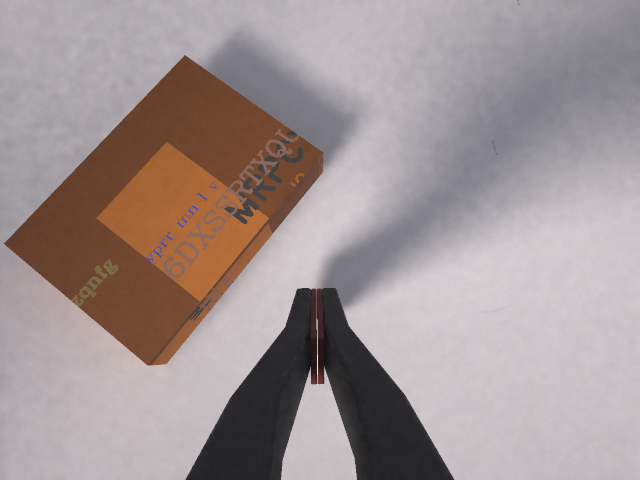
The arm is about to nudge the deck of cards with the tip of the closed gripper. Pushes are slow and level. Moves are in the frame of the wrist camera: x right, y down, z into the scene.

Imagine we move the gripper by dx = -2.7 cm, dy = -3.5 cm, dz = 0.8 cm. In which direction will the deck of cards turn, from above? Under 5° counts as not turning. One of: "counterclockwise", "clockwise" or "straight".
counterclockwise
